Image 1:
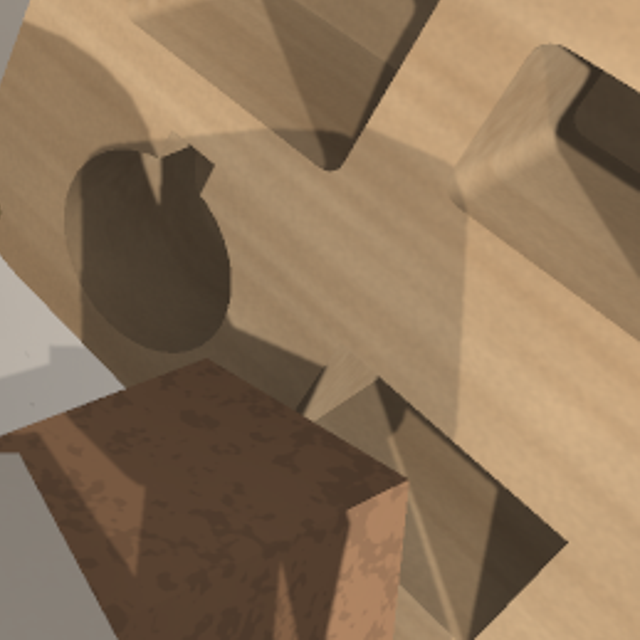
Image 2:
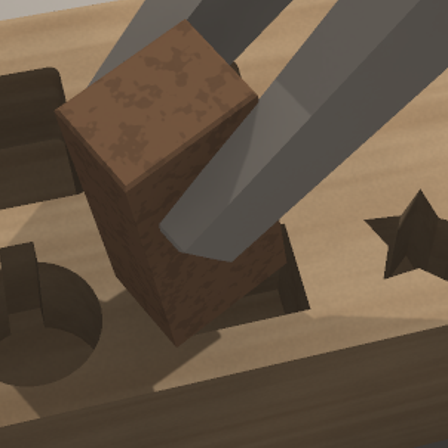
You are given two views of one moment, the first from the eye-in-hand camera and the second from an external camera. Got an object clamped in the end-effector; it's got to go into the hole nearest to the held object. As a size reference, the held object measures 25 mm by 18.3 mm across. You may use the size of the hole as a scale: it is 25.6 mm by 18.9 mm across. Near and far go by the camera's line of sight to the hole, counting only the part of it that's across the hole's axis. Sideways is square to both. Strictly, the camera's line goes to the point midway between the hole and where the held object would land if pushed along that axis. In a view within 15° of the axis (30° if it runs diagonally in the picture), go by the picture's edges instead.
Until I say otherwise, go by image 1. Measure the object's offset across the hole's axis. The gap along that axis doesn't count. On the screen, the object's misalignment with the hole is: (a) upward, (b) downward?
(a) upward

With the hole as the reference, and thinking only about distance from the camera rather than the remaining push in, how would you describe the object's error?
Further from the camera than the target

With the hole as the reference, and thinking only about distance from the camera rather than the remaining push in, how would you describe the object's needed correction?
Closer to the camera

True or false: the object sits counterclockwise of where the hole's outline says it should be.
True.

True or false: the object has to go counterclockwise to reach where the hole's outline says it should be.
False.

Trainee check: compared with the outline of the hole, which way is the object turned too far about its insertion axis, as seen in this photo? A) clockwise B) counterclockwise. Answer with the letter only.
B

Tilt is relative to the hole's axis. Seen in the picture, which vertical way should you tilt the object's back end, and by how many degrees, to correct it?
Down, 7°

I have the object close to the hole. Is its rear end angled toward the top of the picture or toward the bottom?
Top

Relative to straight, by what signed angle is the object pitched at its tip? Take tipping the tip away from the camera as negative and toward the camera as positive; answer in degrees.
+5°

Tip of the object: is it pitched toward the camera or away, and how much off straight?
Toward, 5°
